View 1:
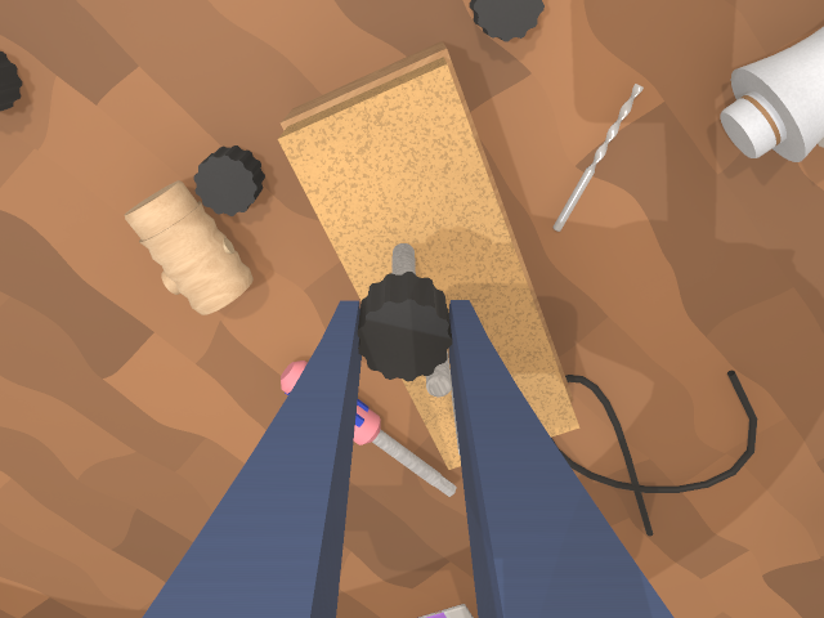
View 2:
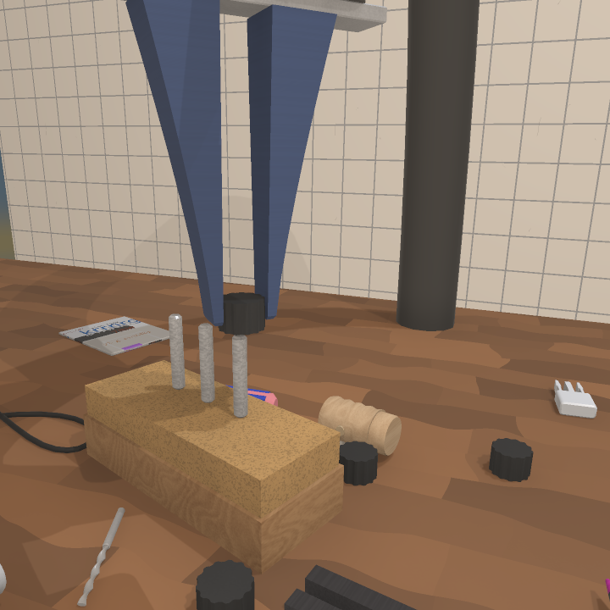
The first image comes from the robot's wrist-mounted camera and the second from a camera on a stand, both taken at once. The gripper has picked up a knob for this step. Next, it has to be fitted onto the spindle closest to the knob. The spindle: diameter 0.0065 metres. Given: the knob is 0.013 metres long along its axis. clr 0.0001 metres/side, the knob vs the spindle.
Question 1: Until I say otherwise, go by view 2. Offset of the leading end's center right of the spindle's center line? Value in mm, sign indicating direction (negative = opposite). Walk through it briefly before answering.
Leading end at [241, 327], spindle at [239, 335]
Gap along the axis ≈ 4.5 mm
Pushed straight on, it lands at [241, 337]
Its miss has a component of 2.6 px right
Scale that way ≈ 2.29 px/mm
Offset = 2.6 / 2.29 = 1.1 mm
Answer: 1.1

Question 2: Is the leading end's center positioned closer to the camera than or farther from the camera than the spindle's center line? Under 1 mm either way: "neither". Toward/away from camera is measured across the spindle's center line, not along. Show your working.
View 2: leading end at [241, 327], spindle at [239, 335]
View 1: leading end at [404, 311], spindle at [403, 316]
Let g be the gap along the axis, d the offset away from view 2's camera, and s the offset to the right in view 2
s ≈ 1.1 mm
In view 2 it looks 3.2 mm out along the axis: 0.95 g + 0.32 d = 3.2
In view 1 it looks -1.1 mm out along the axis: 0.48 g + 0.82 d - 0.3 s = -1.1
Solving: g = 4.6 mm, d = -3.6 mm
Answer: closer
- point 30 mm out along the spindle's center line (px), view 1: [403, 390]
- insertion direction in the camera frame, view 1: [-0.01, -0.47, 0.88]
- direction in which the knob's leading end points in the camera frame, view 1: [-0.01, -0.47, 0.88]
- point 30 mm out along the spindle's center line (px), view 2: [238, 268]
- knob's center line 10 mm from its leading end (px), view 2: [241, 305]
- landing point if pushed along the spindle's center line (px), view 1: [404, 302]
